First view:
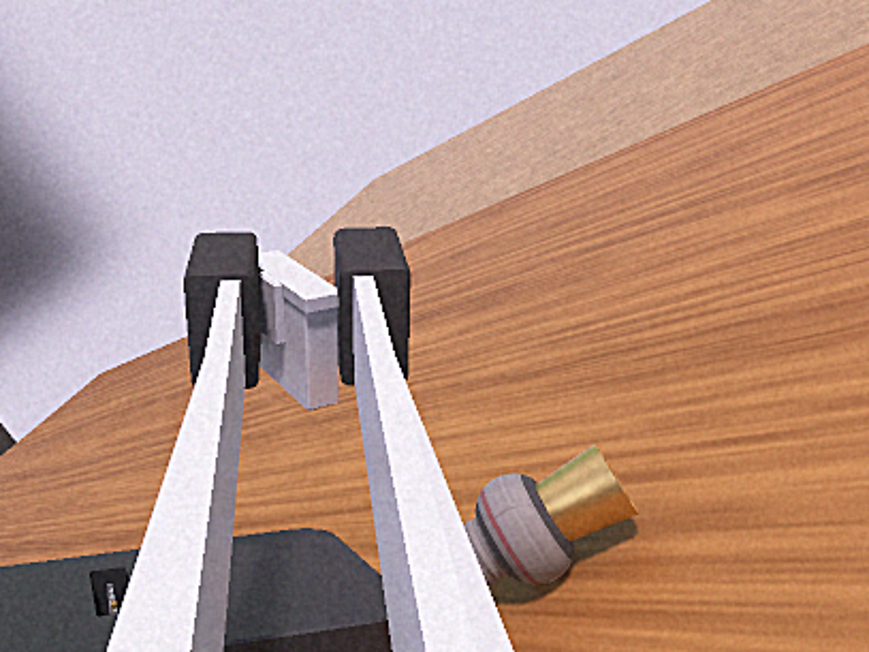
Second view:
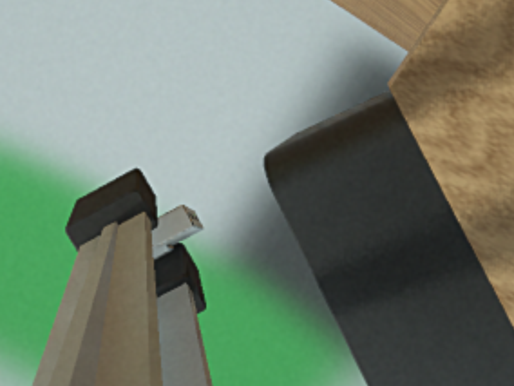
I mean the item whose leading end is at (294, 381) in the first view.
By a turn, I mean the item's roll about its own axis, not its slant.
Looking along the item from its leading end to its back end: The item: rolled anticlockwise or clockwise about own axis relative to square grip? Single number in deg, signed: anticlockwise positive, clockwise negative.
-25.0
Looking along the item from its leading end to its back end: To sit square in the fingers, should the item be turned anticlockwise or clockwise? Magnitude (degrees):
anticlockwise, 25.0°
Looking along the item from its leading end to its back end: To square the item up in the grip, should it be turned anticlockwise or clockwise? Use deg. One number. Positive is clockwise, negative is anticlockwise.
-25.0
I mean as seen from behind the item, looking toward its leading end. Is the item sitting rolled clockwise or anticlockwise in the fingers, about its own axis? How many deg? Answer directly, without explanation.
anticlockwise, 25.0°
